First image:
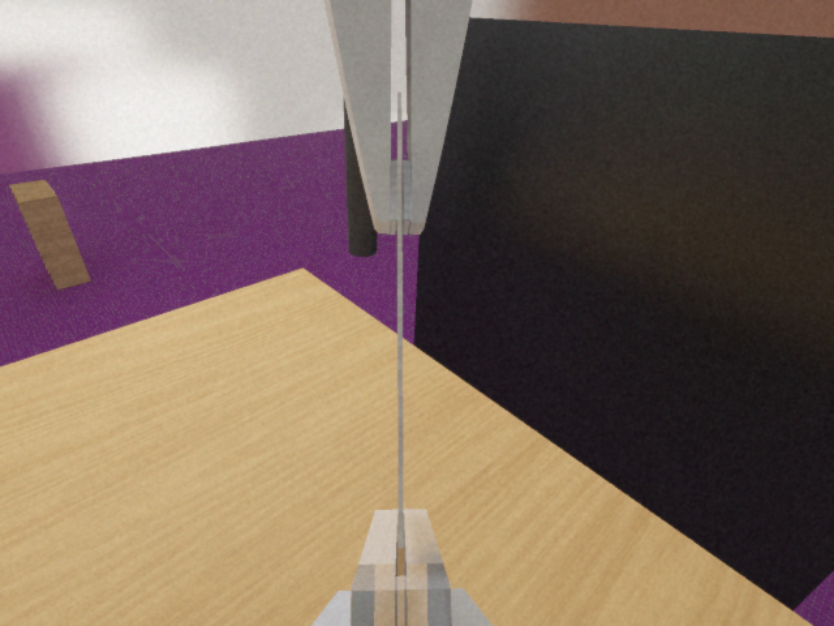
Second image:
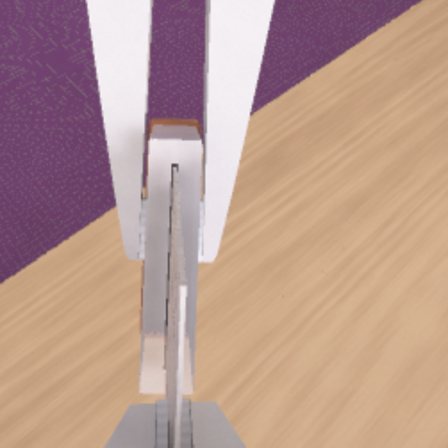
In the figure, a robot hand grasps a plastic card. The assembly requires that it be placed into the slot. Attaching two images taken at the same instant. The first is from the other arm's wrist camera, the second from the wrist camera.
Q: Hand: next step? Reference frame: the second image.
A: It's lined up and straight, so slide it straight in.

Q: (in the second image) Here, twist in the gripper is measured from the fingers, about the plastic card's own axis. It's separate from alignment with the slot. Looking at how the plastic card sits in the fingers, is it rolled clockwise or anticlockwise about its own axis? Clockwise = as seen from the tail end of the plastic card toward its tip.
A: clockwise
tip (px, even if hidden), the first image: (400, 517)
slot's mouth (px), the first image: (400, 536)
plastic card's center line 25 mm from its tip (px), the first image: (400, 400)
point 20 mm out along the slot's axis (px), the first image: (400, 439)
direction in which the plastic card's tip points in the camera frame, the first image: [0.01, 0.97, -0.24]
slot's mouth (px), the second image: (171, 265)
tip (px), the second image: (171, 270)
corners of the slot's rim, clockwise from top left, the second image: (171, 165), (178, 165), (170, 367), (163, 367)
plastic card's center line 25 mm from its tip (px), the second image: (171, 308)
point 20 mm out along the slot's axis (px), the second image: (171, 293)
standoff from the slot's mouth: 3.8 mm
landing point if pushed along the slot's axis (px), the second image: (171, 265)
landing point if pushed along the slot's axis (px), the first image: (400, 536)

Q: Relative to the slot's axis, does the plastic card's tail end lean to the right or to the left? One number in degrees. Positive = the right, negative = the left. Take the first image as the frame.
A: 0
